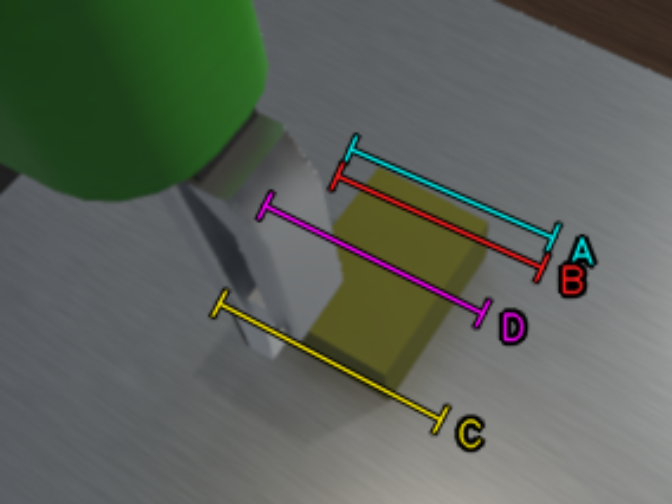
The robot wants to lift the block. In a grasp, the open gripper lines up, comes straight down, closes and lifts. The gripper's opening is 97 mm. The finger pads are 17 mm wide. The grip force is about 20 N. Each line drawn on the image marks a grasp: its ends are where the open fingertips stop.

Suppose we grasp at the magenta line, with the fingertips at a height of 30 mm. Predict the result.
The fingers miss it, and close on air.
